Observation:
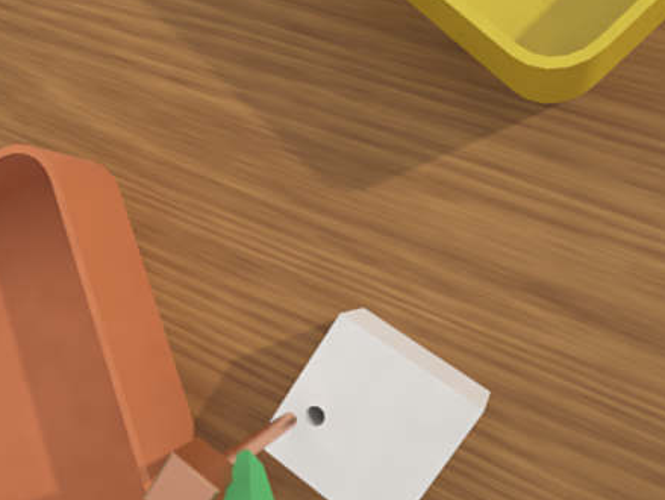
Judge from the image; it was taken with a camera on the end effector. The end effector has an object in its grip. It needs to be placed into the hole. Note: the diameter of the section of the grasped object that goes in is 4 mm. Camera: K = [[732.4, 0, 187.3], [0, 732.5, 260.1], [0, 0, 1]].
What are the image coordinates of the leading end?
[289, 419]
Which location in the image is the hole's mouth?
[314, 416]
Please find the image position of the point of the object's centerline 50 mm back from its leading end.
[218, 468]
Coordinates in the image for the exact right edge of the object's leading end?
[297, 420]
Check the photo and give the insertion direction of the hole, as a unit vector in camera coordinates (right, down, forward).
[0.42, 0.01, 0.91]
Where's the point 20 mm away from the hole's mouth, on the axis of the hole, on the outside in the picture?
[291, 432]
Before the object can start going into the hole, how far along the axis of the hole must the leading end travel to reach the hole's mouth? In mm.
4.0 mm
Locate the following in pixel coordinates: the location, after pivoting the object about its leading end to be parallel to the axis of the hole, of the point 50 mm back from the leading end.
[211, 469]
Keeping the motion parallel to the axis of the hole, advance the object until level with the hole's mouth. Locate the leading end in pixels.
[294, 416]
